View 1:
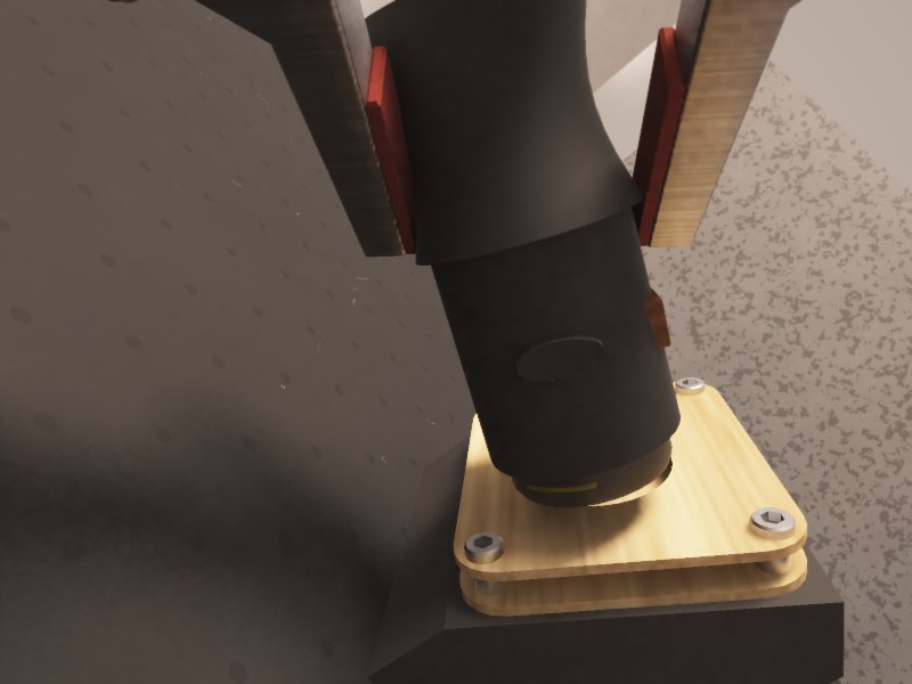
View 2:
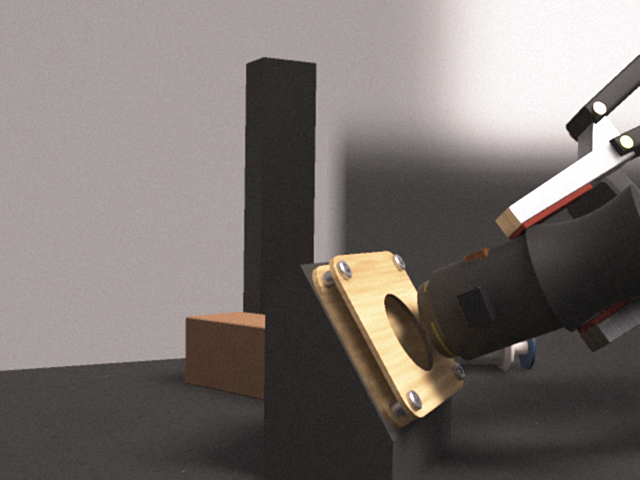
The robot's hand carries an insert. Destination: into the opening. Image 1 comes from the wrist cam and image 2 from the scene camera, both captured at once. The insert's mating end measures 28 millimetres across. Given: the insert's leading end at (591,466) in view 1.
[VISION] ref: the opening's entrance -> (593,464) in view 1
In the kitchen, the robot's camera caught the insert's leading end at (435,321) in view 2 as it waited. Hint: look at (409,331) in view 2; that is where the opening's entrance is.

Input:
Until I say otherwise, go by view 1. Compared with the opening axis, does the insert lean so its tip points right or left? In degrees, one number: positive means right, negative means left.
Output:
8
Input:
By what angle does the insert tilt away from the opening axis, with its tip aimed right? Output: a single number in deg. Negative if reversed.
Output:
8
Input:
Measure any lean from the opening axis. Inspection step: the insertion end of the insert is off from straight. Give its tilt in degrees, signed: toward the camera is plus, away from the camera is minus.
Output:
3°
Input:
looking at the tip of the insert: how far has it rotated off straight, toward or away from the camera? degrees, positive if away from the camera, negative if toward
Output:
-3°
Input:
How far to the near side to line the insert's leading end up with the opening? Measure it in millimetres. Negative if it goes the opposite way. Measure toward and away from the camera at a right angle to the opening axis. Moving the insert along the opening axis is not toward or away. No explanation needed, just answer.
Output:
-12
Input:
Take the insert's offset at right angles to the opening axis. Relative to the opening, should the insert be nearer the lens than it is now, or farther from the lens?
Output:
Farther
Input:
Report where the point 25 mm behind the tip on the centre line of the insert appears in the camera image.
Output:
(555,332)
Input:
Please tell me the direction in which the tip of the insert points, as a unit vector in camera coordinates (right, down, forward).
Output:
[0.29, 0.93, 0.22]
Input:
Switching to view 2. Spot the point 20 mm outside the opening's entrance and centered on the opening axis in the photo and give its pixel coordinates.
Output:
(459,303)
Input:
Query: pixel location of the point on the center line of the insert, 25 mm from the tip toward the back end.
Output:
(501,296)
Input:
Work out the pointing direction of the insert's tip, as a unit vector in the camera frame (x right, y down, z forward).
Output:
[-0.83, 0.37, 0.42]
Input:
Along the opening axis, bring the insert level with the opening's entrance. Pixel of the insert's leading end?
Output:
(420,329)
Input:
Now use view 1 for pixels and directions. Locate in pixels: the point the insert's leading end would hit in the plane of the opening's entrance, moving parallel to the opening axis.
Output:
(595,498)
